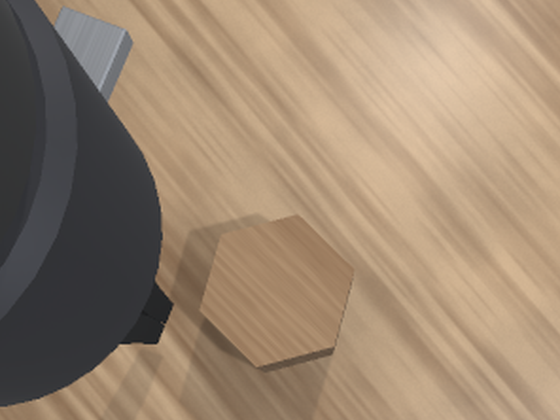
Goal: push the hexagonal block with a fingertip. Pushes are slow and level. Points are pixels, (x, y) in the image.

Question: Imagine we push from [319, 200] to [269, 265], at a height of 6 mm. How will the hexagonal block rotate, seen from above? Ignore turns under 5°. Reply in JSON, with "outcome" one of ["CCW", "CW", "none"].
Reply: {"outcome": "CCW"}

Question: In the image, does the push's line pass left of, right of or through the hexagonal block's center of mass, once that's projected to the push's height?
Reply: Left of it

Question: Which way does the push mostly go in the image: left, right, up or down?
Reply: down
